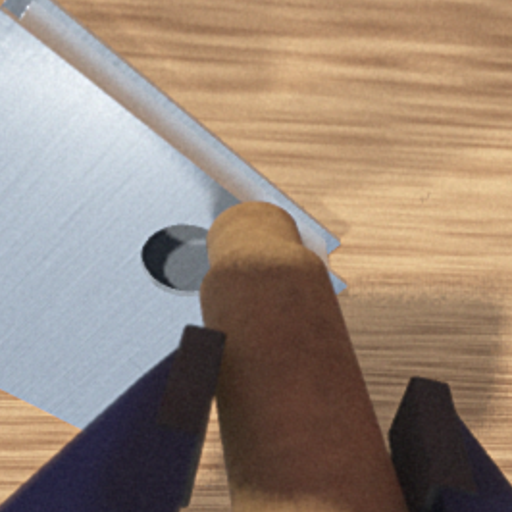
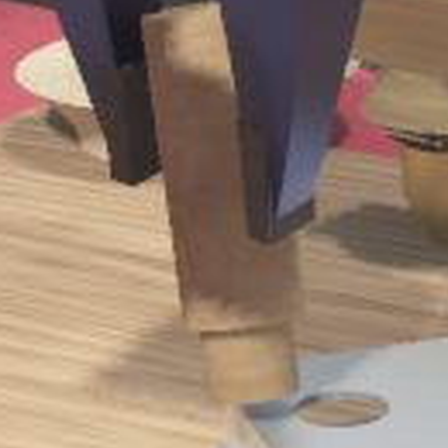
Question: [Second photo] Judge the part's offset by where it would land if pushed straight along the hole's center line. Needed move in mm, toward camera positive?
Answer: -1 mm
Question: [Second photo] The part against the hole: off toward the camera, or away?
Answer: toward the camera
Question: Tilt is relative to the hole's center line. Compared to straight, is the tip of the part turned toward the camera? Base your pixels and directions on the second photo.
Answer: Yes
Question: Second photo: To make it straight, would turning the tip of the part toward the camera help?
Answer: No
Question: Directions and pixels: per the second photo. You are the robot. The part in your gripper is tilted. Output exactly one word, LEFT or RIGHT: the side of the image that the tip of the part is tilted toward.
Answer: RIGHT
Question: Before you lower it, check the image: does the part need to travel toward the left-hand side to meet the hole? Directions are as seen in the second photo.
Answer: No
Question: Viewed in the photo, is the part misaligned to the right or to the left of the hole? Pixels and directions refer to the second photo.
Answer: Left
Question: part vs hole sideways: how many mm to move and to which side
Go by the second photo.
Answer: 18 mm, right
